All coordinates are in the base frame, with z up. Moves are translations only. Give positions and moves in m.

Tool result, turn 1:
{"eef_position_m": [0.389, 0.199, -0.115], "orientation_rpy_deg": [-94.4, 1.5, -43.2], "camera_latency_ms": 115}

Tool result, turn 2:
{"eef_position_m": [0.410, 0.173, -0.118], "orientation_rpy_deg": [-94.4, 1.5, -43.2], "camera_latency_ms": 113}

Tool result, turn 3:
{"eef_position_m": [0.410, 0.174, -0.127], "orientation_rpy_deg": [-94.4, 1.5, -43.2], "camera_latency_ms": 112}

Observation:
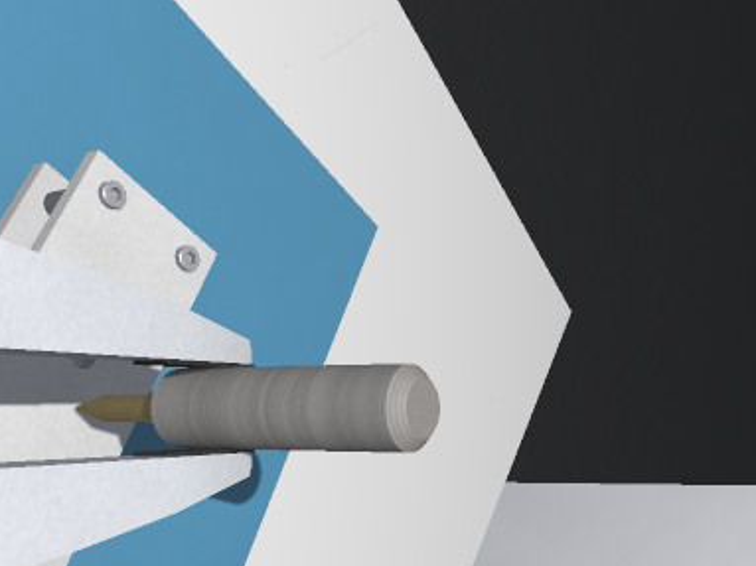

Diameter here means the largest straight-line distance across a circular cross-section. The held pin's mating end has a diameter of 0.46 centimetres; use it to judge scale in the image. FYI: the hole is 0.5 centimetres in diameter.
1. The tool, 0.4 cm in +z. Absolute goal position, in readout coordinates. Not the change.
[0.410, 0.174, -0.123]

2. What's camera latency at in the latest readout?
112 ms

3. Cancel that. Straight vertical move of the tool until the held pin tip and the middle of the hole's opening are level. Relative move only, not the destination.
[0.000, 0.000, -0.002]

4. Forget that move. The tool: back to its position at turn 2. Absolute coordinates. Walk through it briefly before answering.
Now at [0.410, 0.174, -0.127]
Move by [0.000, -0.001, 0.009]
x: 0.410 + 0.000 = 0.410
y: 0.174 - 0.001 = 0.173
z: -0.127 + 0.009 = -0.118
Answer: [0.410, 0.173, -0.118]
